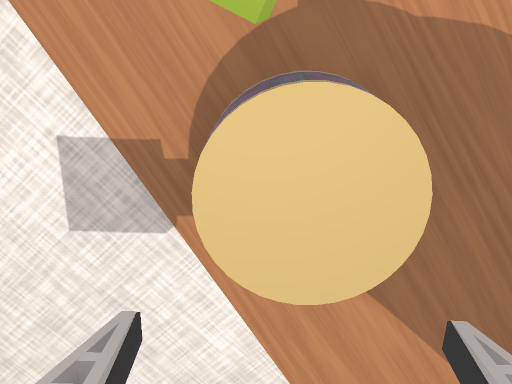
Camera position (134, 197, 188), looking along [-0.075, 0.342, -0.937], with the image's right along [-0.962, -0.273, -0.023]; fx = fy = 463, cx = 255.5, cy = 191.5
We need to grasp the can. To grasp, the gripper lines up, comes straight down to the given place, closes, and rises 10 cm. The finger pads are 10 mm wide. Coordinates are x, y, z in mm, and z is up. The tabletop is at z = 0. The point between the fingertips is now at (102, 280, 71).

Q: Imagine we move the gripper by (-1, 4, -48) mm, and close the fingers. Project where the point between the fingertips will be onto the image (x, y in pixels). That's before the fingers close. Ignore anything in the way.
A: (285, 264)

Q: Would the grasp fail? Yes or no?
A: Yes
